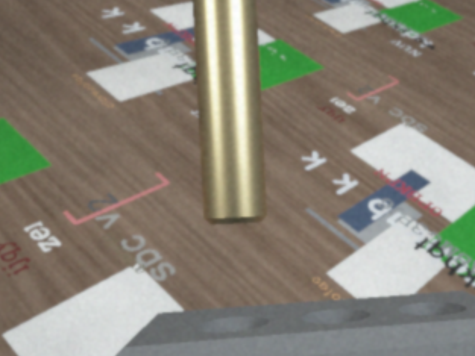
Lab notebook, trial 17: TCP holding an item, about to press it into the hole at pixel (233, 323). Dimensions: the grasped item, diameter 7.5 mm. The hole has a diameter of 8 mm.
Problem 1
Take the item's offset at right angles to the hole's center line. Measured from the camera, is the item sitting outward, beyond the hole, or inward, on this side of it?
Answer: Outward

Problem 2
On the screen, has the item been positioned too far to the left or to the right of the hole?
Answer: It has been positioned too far to the right.

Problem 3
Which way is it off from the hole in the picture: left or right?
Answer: Right
